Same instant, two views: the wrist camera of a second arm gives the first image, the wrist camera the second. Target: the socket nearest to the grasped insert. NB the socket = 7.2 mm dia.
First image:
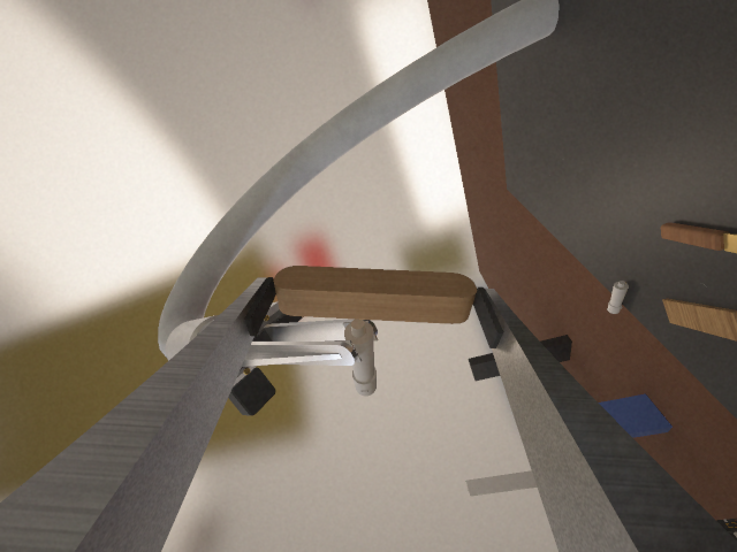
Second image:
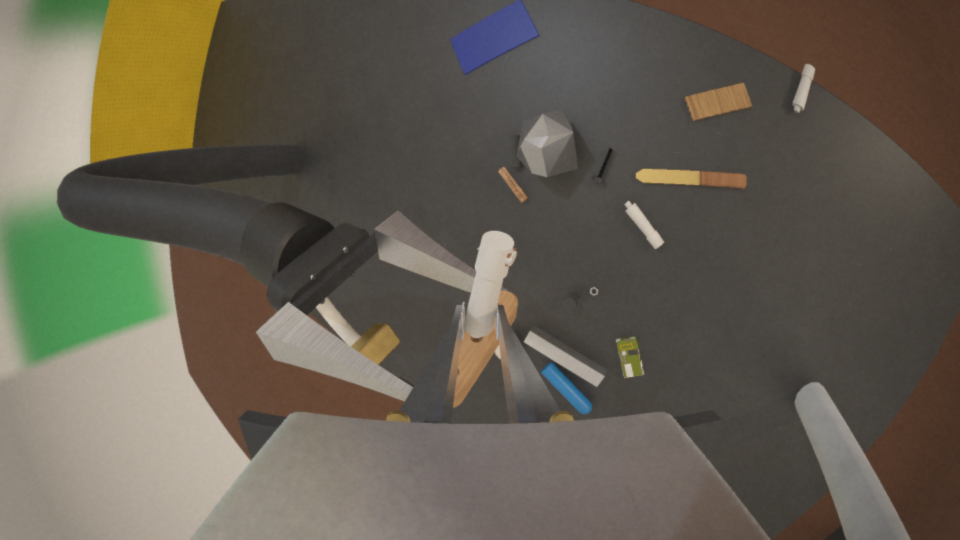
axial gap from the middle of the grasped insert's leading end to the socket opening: 12.1 mm
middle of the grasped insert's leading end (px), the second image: (476, 333)
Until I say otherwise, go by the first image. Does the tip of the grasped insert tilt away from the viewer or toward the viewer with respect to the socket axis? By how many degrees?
toward, 7.5 degrees
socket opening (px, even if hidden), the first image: (369, 309)
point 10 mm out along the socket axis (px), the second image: (476, 326)
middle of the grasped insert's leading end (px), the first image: (357, 323)
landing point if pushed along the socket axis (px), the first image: (357, 304)
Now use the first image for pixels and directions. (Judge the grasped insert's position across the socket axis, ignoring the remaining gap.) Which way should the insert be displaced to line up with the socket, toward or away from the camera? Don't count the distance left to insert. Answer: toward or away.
toward
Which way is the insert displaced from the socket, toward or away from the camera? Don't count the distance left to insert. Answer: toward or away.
away
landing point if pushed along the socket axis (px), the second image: (476, 346)
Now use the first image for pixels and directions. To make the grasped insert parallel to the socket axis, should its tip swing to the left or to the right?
right
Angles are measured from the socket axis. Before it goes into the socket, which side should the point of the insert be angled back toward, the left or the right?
It should be angled back toward the right.
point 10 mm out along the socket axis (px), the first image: (369, 325)
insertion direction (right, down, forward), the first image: [0.03, -0.83, -0.56]
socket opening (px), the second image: (476, 337)
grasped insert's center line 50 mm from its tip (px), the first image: (364, 376)
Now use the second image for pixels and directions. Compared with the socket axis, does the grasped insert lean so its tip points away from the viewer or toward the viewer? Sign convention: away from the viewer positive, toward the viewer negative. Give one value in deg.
-0.3
